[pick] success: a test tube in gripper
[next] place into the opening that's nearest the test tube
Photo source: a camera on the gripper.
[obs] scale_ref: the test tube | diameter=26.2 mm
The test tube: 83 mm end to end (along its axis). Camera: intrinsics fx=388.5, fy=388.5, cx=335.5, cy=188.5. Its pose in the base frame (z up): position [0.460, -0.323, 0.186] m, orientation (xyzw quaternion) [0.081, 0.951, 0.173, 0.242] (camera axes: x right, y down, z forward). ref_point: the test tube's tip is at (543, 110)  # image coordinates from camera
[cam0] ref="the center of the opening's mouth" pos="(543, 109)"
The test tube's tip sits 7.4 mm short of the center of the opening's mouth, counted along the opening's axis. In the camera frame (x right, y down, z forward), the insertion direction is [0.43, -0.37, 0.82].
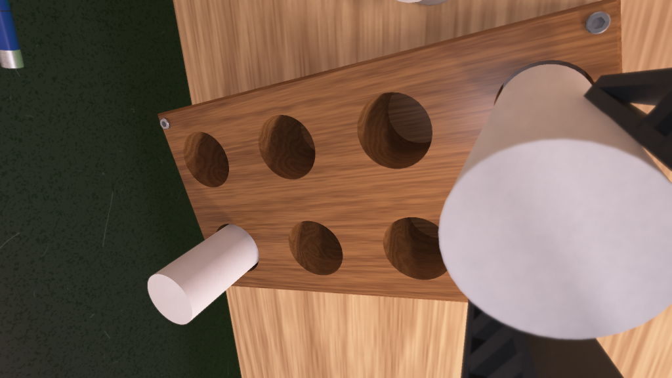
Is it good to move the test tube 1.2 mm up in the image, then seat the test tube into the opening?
Not yet. That move goes the wrong way. Move the test tube 1.2 mm down in the image. Then push it straight in.

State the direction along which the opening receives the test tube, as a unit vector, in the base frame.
[0.00, 0.00, -1.00]

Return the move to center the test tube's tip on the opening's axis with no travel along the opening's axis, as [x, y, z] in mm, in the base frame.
[-0.1, 1.2, 0.0]

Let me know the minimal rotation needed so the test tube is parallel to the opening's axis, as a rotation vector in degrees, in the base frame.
[0, 0, 0]

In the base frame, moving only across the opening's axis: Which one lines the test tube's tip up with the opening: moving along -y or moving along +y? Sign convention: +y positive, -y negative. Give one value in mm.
1.2
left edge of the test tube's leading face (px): (500, 106)
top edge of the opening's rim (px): (554, 60)
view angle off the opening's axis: 11°
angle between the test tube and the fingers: 28°
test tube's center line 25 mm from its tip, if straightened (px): (543, 130)
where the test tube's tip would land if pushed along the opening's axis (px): (543, 105)
